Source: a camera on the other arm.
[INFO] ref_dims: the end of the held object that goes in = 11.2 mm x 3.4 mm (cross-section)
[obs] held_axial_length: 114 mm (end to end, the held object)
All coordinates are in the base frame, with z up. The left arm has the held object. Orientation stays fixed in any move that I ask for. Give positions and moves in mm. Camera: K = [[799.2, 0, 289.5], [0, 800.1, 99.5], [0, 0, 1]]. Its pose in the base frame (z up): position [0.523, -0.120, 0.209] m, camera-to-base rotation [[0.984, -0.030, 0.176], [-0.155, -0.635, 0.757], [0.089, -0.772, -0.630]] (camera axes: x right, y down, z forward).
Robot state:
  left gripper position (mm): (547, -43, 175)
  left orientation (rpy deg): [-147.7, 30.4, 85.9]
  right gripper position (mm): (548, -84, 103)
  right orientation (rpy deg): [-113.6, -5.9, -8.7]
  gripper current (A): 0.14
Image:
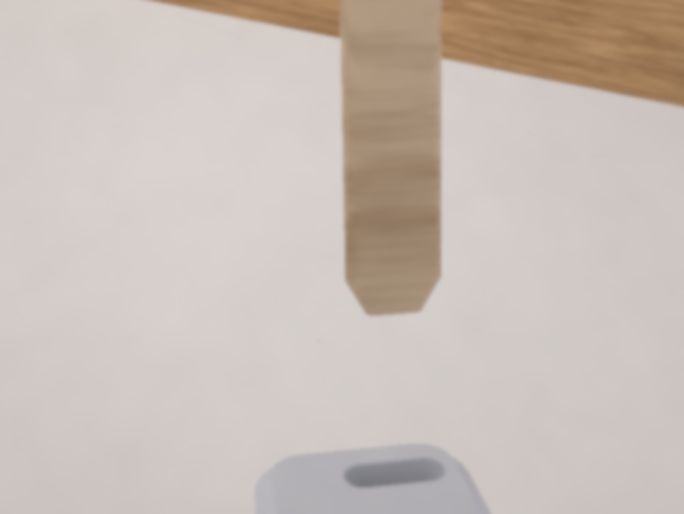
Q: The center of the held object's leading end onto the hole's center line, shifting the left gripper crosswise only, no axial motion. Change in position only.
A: (0, 0, 0)
